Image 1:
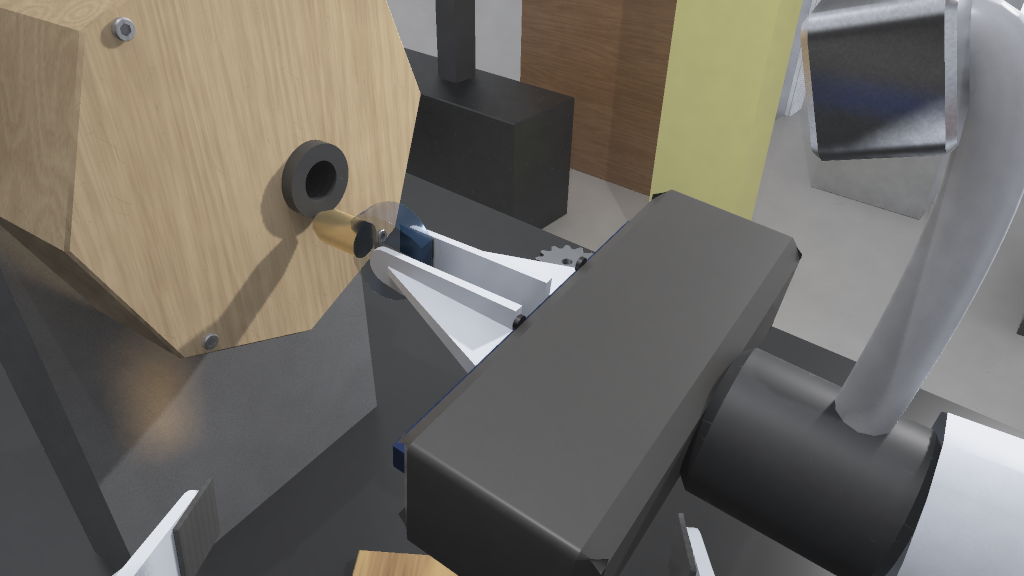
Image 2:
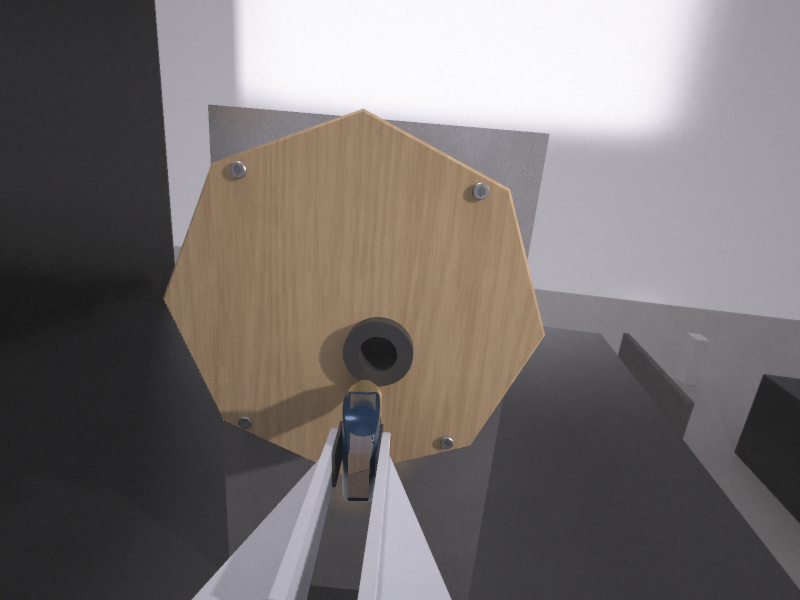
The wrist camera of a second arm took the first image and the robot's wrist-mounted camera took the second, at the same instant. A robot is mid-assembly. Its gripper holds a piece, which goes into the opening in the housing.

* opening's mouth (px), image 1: (321, 181)
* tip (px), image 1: (319, 222)
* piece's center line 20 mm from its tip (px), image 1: (366, 241)
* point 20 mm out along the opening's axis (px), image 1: (365, 197)
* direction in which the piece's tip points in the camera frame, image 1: [-0.87, -0.35, 0.34]
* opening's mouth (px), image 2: (377, 354)
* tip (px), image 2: (365, 388)
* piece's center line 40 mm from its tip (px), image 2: (359, 466)
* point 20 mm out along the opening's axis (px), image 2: (371, 380)
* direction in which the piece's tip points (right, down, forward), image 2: [-0.03, -0.38, 0.92]
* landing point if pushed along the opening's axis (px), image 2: (365, 387)
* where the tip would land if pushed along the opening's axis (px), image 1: (318, 221)
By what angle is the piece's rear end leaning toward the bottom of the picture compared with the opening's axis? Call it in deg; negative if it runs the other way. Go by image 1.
0
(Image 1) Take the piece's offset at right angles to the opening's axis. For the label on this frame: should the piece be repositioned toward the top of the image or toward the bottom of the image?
Top
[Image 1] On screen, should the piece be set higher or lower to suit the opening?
higher
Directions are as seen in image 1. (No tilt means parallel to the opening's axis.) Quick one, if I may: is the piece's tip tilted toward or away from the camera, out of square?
Toward
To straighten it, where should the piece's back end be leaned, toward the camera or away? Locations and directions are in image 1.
It should be leaned toward the camera.
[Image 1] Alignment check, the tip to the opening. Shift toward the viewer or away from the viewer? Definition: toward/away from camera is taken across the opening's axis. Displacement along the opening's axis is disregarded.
toward
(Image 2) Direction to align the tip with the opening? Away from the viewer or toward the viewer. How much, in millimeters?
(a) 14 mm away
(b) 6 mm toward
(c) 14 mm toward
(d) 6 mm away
c
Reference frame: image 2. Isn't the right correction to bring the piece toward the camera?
Yes
